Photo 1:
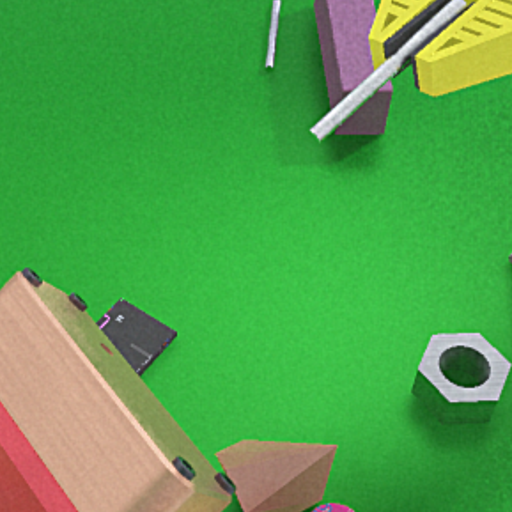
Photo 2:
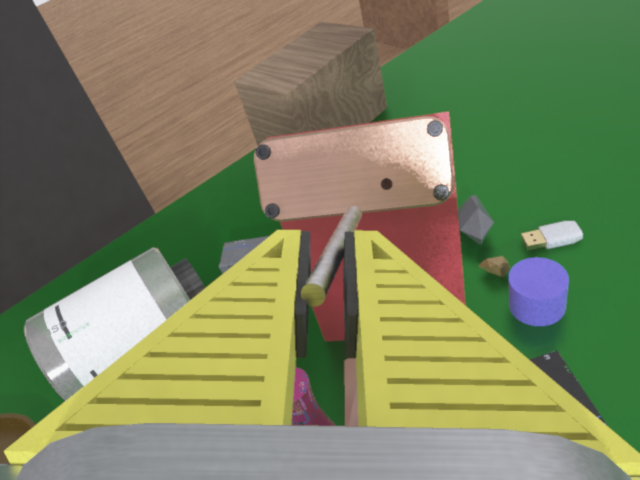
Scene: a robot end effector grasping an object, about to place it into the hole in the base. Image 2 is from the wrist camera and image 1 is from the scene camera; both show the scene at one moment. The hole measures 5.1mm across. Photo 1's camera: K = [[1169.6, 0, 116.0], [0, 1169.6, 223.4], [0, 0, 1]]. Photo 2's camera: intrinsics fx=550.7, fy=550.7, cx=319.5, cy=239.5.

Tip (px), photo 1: (315, 136)
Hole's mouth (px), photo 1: (106, 348)
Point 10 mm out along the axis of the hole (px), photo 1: (130, 324)
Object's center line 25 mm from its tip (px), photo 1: (382, 75)
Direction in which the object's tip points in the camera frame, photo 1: [-0.74, 0.68, 0.02]
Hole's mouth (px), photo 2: (386, 184)
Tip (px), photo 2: (353, 213)
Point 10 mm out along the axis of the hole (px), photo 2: (384, 186)
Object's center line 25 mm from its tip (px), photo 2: (339, 243)
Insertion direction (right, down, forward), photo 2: [0.21, -0.20, 0.96]
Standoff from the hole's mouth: 84 mm
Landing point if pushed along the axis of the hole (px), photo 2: (384, 182)
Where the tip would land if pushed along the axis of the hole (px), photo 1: (106, 350)
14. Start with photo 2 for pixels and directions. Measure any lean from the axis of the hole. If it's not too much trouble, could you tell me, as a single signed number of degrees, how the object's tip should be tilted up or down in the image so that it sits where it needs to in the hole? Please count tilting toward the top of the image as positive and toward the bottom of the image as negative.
-6.6°
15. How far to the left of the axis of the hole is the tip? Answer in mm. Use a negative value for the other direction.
+1
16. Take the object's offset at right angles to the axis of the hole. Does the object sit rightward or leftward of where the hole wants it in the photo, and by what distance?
Leftward, 1 mm
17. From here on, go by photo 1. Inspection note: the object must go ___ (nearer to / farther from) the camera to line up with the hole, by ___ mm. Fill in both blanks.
Farther from, 1 mm
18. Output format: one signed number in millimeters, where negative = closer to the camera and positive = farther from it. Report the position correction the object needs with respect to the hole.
1
